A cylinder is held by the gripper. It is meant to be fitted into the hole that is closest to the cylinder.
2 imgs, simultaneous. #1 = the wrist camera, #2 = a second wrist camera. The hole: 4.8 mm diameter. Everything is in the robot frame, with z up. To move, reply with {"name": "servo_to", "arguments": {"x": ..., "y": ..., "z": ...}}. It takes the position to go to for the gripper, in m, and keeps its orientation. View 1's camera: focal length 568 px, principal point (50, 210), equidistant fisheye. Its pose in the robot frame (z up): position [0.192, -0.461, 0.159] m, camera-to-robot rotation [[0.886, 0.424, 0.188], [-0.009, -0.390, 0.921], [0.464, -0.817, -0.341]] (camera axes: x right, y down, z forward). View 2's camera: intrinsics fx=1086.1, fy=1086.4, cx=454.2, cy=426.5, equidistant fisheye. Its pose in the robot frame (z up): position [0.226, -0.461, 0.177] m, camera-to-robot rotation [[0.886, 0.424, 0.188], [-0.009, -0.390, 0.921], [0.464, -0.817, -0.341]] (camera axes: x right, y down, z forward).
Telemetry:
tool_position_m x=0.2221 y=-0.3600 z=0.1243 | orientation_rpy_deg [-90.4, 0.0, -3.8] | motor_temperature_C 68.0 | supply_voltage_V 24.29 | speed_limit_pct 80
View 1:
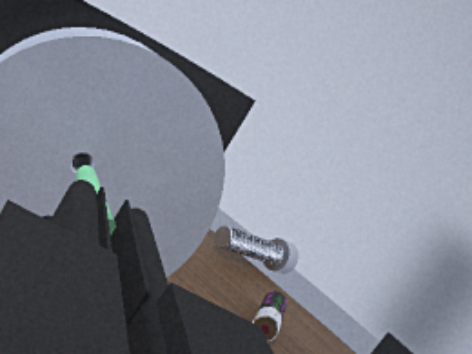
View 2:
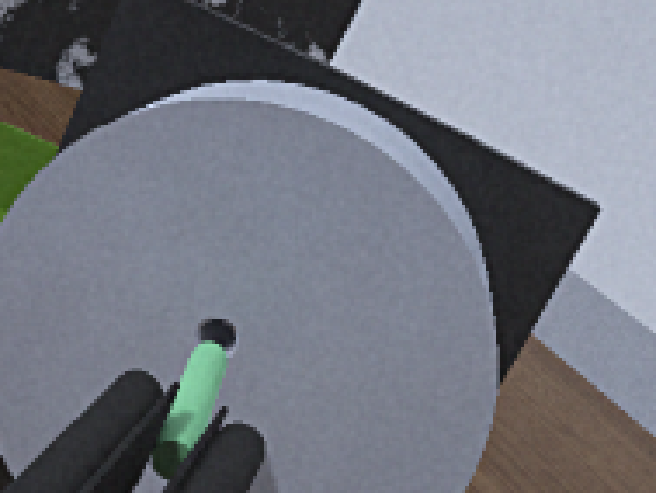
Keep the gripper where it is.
{"name": "servo_to", "arguments": {"x": 0.2221, "y": -0.3600, "z": 0.1243}}
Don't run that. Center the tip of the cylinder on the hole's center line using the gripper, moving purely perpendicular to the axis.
{"name": "servo_to", "arguments": {"x": 0.2215, "y": -0.3600, "z": 0.1245}}
